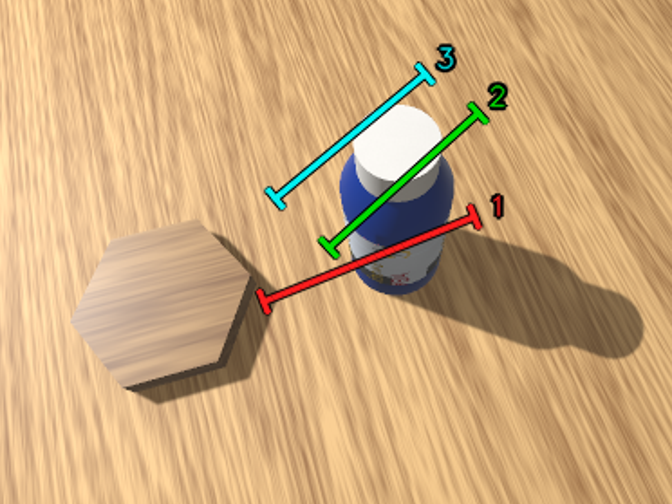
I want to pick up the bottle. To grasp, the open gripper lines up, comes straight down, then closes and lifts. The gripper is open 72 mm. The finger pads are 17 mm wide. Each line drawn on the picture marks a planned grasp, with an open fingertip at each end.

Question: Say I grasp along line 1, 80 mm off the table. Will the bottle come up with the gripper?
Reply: No.
